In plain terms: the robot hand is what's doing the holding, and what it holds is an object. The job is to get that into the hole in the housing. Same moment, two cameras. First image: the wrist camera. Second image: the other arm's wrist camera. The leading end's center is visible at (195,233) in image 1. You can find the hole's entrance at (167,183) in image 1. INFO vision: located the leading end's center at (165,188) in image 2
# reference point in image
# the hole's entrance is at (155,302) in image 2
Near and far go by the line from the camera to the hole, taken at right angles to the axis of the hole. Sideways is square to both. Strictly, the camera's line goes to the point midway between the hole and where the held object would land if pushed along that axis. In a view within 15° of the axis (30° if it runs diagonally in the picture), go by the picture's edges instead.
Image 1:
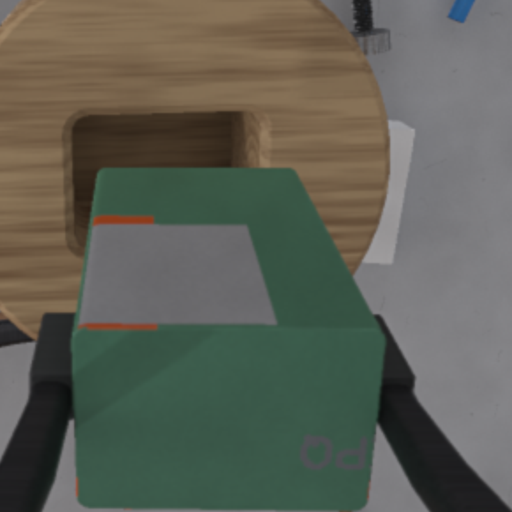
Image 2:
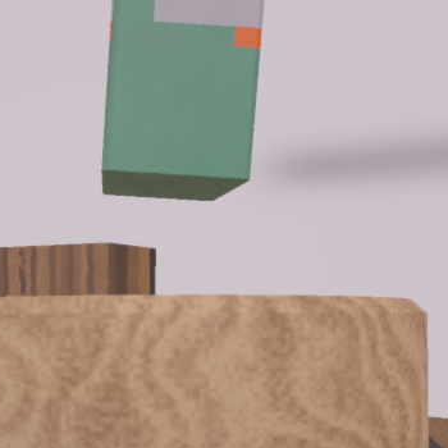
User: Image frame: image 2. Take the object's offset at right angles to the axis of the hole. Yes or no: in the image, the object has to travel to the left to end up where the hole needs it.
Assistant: Yes

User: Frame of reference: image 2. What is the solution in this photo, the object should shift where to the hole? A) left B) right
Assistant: A

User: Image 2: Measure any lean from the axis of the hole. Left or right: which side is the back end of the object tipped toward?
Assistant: Right

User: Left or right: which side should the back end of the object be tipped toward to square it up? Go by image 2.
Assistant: Left

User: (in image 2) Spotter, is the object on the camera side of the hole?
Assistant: No

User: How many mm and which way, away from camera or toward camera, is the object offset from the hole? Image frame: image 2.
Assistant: 3 mm away from the camera.

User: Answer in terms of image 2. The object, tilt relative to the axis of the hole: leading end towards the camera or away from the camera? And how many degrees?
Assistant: Away, 5°

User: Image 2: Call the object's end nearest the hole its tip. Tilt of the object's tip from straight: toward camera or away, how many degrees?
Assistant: Away, 5°
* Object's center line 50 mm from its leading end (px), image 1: (220,392)
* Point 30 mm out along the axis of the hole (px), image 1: (188,232)
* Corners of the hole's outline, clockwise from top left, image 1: (70,117), (263,112), (258,246), (74,253)
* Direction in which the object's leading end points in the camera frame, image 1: [0.02, -0.31, 0.95]
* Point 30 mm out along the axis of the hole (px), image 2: (155,158)
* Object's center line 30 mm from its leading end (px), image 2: (175,42)
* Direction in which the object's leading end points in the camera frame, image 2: [-0.06, 0.99, 0.08]
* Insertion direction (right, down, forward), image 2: [0.00, 1.00, -0.01]
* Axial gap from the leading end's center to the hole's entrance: 24 mm
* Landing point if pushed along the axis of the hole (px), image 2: (166,302)
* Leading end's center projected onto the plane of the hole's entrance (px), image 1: (178,194)
